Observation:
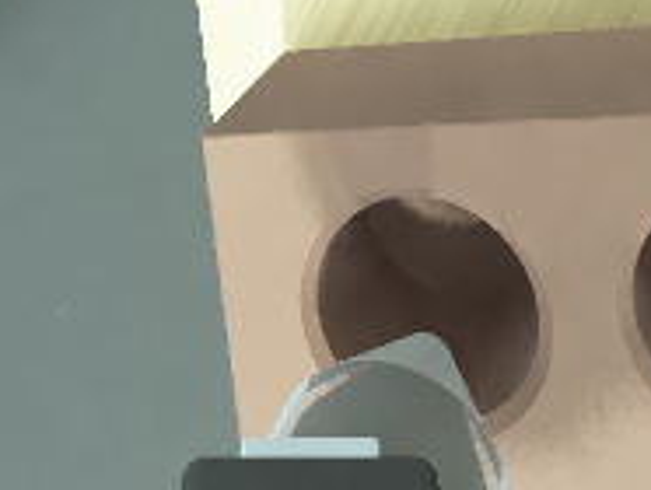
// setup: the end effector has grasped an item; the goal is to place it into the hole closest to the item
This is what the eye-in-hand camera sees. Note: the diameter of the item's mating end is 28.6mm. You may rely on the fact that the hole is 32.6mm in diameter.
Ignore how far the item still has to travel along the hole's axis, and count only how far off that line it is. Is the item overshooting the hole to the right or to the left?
right
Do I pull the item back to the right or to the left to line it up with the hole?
left
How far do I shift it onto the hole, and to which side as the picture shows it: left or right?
2.1 mm to the left
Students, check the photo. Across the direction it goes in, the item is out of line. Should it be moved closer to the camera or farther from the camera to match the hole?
Closer
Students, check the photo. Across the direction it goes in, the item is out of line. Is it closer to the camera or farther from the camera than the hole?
Farther
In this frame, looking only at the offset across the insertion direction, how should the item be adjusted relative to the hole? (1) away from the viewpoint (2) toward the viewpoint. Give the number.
2
